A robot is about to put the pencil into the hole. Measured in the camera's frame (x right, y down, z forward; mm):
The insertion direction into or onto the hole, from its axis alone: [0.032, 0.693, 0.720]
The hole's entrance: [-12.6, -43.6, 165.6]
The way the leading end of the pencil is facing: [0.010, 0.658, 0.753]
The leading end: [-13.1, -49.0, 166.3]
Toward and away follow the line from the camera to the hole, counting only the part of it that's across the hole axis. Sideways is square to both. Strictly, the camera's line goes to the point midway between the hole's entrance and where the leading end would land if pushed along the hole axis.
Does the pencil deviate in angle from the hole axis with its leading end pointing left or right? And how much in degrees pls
left, 1 degree

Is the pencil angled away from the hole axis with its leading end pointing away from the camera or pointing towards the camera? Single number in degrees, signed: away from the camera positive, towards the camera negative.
3

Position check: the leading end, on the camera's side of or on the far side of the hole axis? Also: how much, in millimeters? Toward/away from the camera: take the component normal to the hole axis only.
far side, 4.4 mm
